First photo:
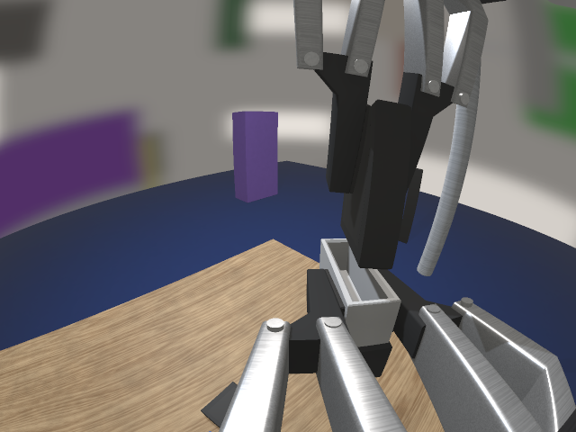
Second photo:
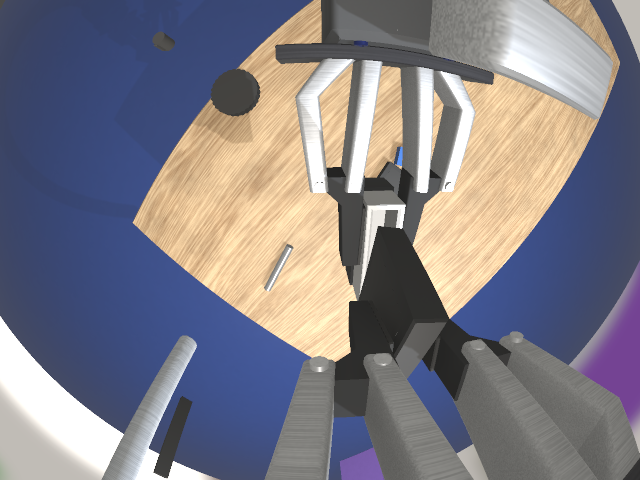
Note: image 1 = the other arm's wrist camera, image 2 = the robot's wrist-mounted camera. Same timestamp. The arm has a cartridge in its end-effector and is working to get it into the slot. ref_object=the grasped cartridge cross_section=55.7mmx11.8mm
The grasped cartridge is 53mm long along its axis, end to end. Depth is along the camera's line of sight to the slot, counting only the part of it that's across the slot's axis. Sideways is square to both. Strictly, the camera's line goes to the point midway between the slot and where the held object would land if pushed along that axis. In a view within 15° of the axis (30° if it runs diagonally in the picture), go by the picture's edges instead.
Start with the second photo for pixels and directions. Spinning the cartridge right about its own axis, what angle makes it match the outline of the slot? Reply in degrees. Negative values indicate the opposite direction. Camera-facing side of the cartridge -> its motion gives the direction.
-7

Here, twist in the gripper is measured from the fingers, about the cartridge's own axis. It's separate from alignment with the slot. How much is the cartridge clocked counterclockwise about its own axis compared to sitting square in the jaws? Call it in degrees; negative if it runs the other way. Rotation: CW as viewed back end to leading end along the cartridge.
-7

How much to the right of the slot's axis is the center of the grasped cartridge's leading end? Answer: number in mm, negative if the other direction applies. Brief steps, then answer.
Leading end at (376, 275), slot at (380, 261)
Gap along the axis ≈ 7.5 mm
Pushed straight in, it lands at (372, 266)
Its miss has a component of 9.3 px left
Scale that way ≈ 1.93 px/mm
Offset = 9.3 / 1.93 = 4.8 mm
Answer: -4.8

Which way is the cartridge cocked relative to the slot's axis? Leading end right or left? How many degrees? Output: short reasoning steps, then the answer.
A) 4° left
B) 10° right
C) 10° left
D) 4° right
Leading end at (376, 275)
50 mm back along its center line: (398, 363)
If it were straight, that would be at (408, 360)
The difference has a component of 10.7 px left
At about 2.81 px/mm, that's 10.7 / 2.81 = 3.8 mm
Its back end leans asin(3.8 / 50) = 4° that way, so its leading end points right
Answer: D

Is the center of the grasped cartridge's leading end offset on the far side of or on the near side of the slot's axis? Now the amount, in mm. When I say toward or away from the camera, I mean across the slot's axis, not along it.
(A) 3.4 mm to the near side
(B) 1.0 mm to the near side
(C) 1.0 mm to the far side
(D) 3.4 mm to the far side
C

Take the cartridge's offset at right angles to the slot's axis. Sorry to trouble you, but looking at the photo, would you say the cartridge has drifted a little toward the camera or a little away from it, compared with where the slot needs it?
away
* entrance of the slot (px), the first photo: (351, 261)
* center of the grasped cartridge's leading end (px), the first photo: (359, 243)
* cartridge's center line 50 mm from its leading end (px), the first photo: (372, 127)
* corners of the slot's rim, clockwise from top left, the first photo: (327, 240), (349, 240), (389, 296), (355, 299)
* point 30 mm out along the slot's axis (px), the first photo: (357, 192)
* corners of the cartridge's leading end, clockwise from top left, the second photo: (378, 226), (400, 229), (373, 312), (355, 311)
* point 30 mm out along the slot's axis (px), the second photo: (398, 301)
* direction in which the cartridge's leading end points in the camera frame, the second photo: [0.00, -0.53, 0.85]
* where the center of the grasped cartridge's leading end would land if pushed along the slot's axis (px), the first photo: (358, 258)
